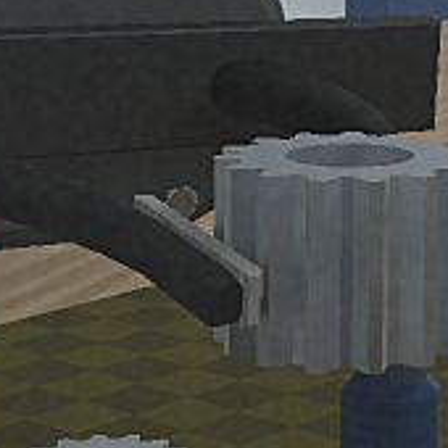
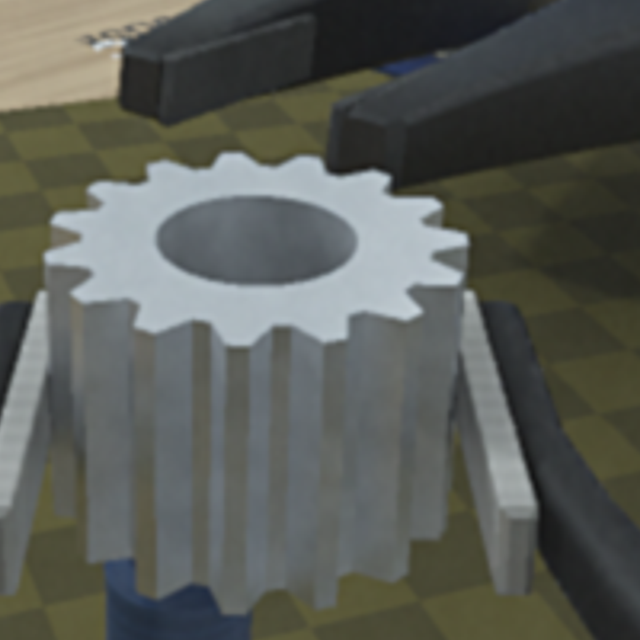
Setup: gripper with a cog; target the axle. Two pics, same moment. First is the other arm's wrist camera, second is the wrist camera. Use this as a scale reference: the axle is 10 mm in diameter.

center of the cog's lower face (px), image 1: (348, 334)
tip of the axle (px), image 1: (389, 375)
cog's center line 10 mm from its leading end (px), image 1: (349, 235)
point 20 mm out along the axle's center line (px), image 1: (392, 179)
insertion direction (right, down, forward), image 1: [-0.02, 0.99, 0.10]
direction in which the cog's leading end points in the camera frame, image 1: [-0.02, 0.99, 0.10]
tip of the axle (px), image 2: (179, 546)
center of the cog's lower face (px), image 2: (252, 484)
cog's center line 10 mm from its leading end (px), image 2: (254, 351)
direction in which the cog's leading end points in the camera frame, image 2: [-0.02, 0.94, 0.35]
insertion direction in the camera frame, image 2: [-0.02, 0.94, 0.35]
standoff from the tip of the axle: 5 mm
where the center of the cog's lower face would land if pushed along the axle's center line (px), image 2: (250, 545)
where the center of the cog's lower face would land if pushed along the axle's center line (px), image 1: (348, 382)

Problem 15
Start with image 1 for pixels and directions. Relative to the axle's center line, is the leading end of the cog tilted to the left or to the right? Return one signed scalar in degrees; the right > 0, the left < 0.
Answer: 0

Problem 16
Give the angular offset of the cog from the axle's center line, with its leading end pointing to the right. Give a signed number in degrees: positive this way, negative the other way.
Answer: 0
